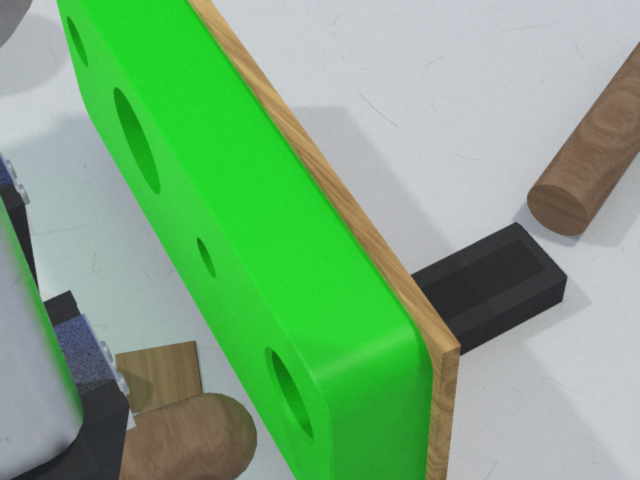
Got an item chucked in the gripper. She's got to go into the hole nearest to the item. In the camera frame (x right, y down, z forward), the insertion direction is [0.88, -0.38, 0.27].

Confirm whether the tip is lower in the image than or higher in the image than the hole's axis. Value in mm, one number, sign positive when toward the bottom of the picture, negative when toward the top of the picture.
2.7

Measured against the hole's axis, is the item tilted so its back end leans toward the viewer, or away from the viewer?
away

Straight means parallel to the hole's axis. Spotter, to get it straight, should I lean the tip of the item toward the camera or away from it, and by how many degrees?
Away from the camera, 4°

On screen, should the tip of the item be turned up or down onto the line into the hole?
up

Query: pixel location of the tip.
[253, 424]

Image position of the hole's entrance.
[288, 396]

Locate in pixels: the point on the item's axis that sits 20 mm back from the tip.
[177, 450]

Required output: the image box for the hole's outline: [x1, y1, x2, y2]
[267, 351, 311, 440]

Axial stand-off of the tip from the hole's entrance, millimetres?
11.0 mm

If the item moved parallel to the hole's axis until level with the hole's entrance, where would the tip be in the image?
[292, 405]

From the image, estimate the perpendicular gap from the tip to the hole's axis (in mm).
2.7 mm
